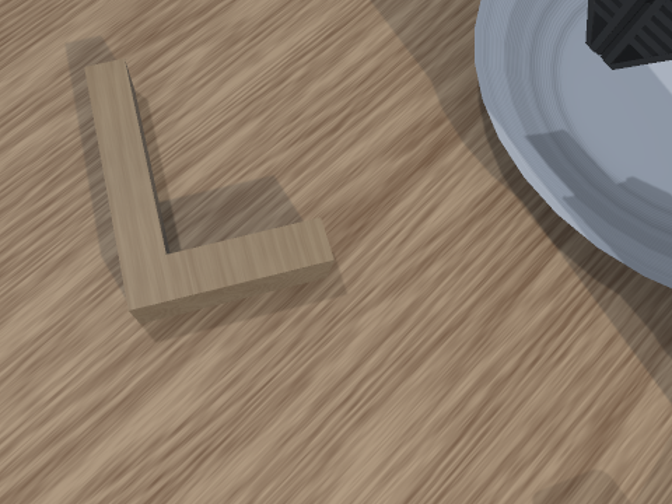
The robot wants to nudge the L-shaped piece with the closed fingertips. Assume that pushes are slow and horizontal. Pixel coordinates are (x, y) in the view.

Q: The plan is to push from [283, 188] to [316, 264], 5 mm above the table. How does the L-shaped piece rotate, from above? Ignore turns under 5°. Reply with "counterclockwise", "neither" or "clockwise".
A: clockwise
